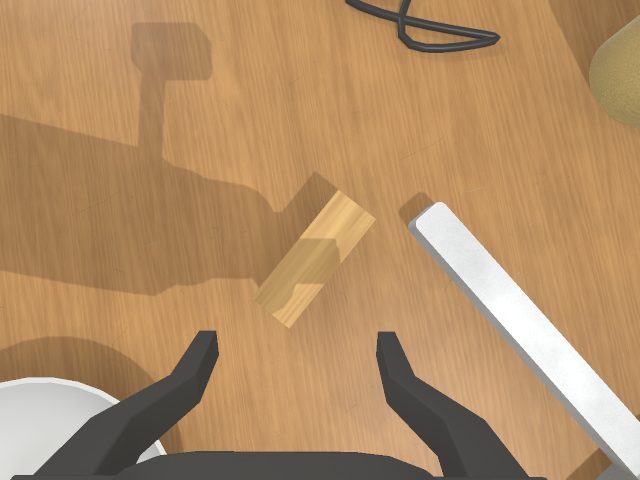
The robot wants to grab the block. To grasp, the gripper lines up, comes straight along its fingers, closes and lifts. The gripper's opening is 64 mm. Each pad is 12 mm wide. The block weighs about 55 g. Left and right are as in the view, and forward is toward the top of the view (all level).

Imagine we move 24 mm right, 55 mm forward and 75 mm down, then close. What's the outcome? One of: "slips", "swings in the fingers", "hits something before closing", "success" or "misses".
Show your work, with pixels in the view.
Open fingertips: (292, 226) and (394, 227)
Their height above the table: 25 mm
Way in: clear.
The fingers overlap it by 20 mm from their tips.
Width at the pads: 48 mm
Once gripped, the pads press on it head-on.
Weight: about 55 g
Center of mass: (314, 258)
The pads can hold that.
Answer: success

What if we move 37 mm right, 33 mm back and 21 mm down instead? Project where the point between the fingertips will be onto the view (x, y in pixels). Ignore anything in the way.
(381, 407)

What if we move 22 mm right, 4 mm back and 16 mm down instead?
(349, 344)

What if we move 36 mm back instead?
(296, 435)
